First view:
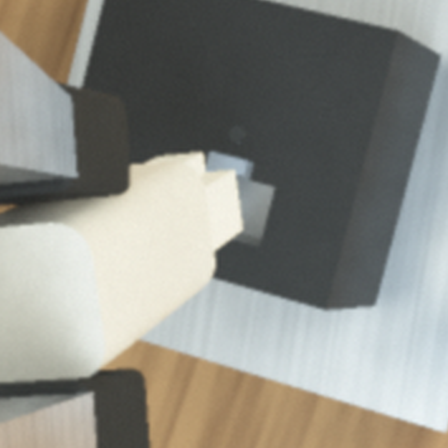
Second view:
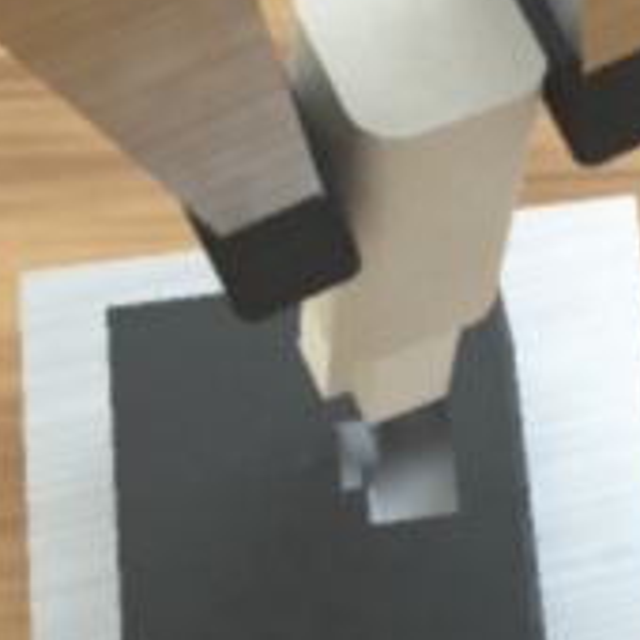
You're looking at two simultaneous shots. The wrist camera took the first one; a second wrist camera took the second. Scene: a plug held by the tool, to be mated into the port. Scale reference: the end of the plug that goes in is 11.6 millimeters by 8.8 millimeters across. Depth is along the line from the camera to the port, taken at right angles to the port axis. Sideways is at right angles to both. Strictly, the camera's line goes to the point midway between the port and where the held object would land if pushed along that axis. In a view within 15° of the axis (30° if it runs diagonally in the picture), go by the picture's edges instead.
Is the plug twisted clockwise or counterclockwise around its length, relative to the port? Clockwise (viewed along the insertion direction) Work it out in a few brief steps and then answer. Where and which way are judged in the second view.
Across its tip, its midline runs from [325, 369] to [428, 328]
Matched to the port, that would run from [320, 352] to [432, 345]
So it's rolled about 19° counterclockwise
Final answer: Counterclockwise
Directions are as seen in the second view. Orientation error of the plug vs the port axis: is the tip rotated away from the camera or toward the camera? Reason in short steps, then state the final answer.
Tip at [377, 348]
30 mm back along its center line: [401, 171]
If it were straight, that would be at [322, 221]
The difference has a component of 18.7 px away from the camera
At about 13.58 px/mm, that's 18.7 / 13.58 = 1.4 mm
Its back end leans asin(1.4 / 30) = 3° that way, so its tip points toward the camera
Final answer: Toward
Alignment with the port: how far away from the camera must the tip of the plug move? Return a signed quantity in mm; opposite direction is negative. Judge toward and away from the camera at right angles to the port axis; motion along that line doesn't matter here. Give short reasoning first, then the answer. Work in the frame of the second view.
The second view: tip at [377, 348], port at [408, 447]
The first view: tip at [188, 204], port at [219, 204]
Let g be the gap along the axis, d the offset away from the second view's camera, and s the offset to the right in the second view
s ≈ 0.8 mm
In the second view it looks 8.1 mm out along the axis: 0.28 g + 0.96 d - 0.01 s = 8.1
In the first view it looks 3.4 mm out along the axis: 0.32 g - 0.93 d - 0.15 s = 3.4
Solving: g = 19.2 mm, d = 2.8 mm
Final answer: -2.8
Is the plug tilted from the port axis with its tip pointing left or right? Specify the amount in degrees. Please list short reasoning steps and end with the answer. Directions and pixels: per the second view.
Tip at [377, 348]
30 mm back along its center line: [401, 171]
If it were straight, that would be at [322, 221]
The difference has a component of 92.6 px right
At about 14.75 px/mm, that's 92.6 / 14.75 = 6.3 mm
Its back end leans asin(6.3 / 30) = 12° that way, so its tip points left
Final answer: 12° left
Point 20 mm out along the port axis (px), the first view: [160, 197]
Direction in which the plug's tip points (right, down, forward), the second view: [-0.18, 0.48, 0.86]
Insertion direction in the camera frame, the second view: [-0.01, 0.37, 0.93]
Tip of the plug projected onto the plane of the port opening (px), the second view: [404, 413]
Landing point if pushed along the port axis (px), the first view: [242, 209]
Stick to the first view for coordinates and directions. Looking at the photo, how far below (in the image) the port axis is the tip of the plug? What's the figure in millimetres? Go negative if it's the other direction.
0.4
